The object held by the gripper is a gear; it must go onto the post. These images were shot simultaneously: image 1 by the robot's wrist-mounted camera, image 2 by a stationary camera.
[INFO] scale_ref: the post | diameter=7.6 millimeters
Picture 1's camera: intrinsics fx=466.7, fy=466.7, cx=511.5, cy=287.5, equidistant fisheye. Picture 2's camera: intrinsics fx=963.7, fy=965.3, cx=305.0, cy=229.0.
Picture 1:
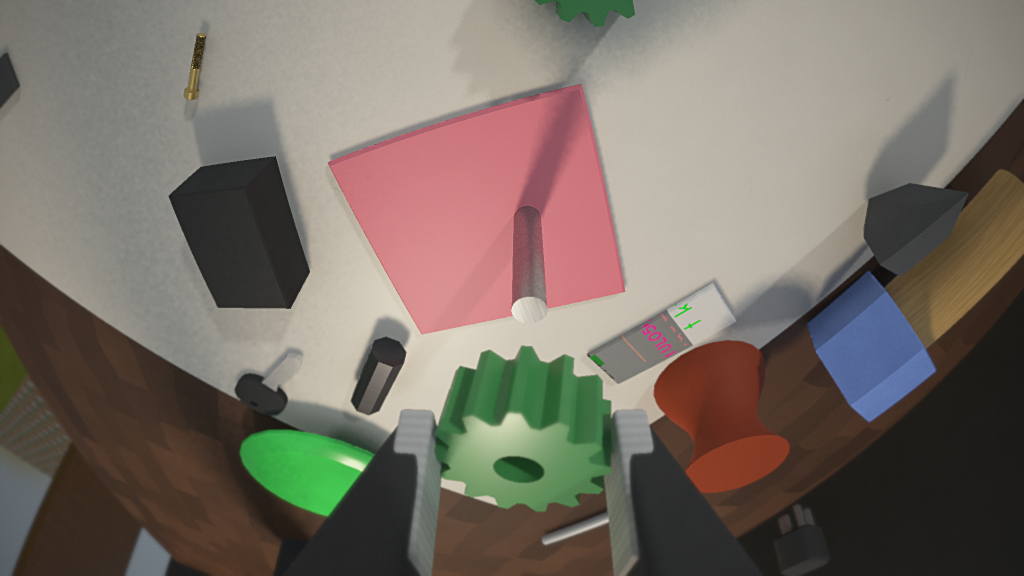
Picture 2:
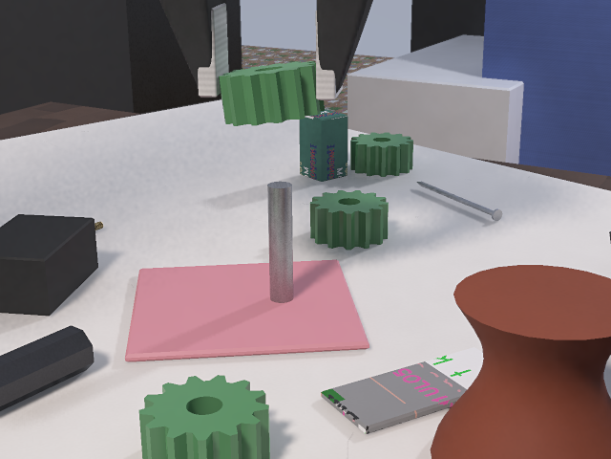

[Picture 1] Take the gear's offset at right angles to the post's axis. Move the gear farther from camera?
No
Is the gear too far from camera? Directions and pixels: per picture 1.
Yes
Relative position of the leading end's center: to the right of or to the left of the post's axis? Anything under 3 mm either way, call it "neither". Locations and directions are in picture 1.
neither
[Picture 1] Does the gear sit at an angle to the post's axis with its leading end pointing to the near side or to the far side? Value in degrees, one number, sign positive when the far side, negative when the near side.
+3.6
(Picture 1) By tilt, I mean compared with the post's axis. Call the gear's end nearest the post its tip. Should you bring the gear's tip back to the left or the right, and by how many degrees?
The left, 7.4°
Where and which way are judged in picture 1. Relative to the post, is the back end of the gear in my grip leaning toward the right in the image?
No
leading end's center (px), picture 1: (529, 405)
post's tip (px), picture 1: (529, 310)
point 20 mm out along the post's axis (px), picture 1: (530, 384)
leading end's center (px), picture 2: (275, 116)
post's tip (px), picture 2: (279, 184)
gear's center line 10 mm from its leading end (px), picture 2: (270, 83)
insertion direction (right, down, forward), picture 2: [0.01, 0.94, 0.33]
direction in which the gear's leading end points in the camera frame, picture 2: [0.13, 0.96, 0.25]
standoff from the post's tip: 22.4 mm
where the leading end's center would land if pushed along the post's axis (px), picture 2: (276, 187)
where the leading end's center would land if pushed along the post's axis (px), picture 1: (527, 321)
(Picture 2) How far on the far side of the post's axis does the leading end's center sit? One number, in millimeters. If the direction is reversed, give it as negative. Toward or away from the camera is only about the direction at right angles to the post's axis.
-3.2
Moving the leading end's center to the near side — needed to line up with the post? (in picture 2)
no
